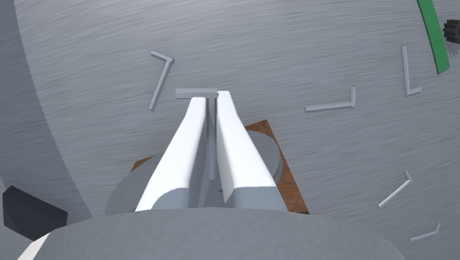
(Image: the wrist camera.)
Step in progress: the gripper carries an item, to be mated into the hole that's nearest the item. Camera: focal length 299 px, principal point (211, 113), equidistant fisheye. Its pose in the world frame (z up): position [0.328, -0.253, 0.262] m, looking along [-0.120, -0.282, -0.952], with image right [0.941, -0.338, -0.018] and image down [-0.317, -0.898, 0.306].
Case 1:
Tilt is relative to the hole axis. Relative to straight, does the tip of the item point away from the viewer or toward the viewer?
away
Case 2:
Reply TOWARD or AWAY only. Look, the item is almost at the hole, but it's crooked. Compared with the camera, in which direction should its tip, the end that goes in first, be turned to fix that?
TOWARD
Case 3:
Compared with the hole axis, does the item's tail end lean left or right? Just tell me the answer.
right
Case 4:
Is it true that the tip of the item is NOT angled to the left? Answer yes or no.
no
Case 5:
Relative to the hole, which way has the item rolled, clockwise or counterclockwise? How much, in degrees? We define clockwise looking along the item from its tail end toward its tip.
Hard to tell from this view: somewhere between 34° clockwise and 15° counterclockwise. I'd look again from closer, or from another side.
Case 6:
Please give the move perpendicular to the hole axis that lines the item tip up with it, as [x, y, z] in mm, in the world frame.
[2.6, 0.0, -4.7]
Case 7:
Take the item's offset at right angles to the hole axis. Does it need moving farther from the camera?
Yes.
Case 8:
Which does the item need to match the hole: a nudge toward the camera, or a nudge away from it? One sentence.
It needs a nudge away from the camera.
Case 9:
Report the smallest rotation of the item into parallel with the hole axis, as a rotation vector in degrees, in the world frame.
[-6, 0, 20]
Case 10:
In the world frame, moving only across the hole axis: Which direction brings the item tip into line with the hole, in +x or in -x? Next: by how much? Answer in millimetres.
2.6 mm +x
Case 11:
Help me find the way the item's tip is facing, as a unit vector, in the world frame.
[-0.34, -0.94, -0.10]
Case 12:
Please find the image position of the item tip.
(211, 177)
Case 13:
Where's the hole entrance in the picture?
(223, 189)
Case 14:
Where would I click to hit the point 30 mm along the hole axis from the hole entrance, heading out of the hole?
(205, 146)
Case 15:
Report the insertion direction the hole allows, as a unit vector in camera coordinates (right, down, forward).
[0.34, 0.90, 0.28]
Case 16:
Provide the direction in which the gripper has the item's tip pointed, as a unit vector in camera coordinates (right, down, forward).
[0.00, 0.92, 0.40]
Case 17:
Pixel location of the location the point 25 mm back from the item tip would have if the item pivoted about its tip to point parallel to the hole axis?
(195, 138)
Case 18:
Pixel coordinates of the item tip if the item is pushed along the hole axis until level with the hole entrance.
(218, 194)
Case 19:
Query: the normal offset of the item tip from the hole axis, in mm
5.4
